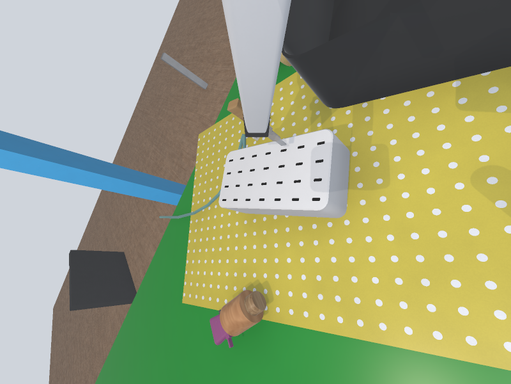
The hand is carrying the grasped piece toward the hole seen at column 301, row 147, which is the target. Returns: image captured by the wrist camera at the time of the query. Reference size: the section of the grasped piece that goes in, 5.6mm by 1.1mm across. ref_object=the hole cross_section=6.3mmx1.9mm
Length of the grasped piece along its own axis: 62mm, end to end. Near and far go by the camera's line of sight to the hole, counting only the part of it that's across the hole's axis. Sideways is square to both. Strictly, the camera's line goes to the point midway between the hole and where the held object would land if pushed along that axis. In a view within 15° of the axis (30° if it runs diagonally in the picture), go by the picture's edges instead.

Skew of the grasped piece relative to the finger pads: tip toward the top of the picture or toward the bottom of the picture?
down
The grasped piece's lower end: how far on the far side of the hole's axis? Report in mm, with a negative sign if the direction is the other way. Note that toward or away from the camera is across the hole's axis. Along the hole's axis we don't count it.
8.3
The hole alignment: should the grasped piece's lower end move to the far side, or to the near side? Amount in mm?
8.3 mm to the near side
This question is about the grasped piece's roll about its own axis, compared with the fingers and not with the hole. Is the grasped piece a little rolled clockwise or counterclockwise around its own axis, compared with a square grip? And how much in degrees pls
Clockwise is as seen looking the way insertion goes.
Can't tell exactly from this view: probably between 30 degrees clockwise and 18 degrees counterclockwise. I'd look again from closer, or from another side.
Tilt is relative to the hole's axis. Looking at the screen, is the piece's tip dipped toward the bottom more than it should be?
Yes
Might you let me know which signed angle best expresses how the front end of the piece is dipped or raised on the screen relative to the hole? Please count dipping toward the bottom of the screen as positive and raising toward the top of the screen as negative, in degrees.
+2°
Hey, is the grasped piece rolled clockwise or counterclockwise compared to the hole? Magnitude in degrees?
Can't tell exactly from this view: somewhere between 13 degrees clockwise and 35 degrees counterclockwise. I'd look again from closer, or from another side.
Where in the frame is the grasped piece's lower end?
(284, 144)
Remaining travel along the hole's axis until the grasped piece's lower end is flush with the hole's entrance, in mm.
10.4 mm
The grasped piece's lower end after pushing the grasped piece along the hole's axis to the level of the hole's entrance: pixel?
(290, 149)
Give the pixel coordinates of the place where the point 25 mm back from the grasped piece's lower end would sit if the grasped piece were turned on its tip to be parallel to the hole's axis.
(266, 132)
